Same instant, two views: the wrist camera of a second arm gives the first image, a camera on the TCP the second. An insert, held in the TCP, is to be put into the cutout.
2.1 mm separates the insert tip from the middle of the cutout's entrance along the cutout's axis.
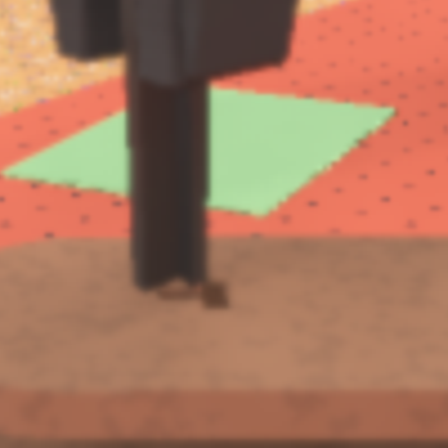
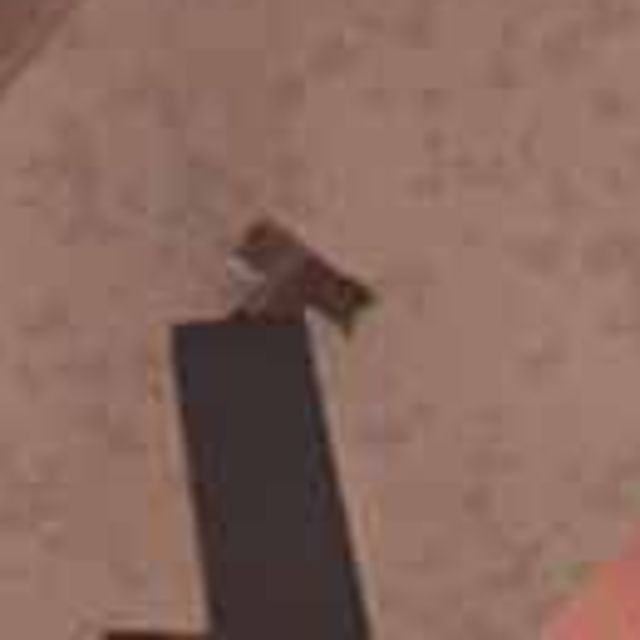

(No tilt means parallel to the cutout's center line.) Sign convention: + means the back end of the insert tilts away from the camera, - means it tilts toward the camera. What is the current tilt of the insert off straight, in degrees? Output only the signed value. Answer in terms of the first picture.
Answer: -10
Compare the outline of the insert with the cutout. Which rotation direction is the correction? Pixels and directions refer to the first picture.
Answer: Clockwise
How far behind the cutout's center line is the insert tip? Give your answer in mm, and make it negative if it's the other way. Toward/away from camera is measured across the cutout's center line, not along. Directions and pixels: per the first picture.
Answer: 0.0
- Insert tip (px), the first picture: (164, 278)
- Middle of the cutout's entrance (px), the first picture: (193, 294)
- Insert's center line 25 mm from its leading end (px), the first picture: (160, 91)
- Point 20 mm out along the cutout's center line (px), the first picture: (193, 138)
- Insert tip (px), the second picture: (236, 372)
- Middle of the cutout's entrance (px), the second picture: (275, 308)
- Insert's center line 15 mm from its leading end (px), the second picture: (268, 559)
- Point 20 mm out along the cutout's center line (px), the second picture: (271, 523)
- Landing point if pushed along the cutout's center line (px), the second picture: (237, 351)
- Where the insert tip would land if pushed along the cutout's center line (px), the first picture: (164, 294)
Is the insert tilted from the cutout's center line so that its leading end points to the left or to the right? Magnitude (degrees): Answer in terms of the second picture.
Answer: Left, 8°
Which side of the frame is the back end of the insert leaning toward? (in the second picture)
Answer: Right
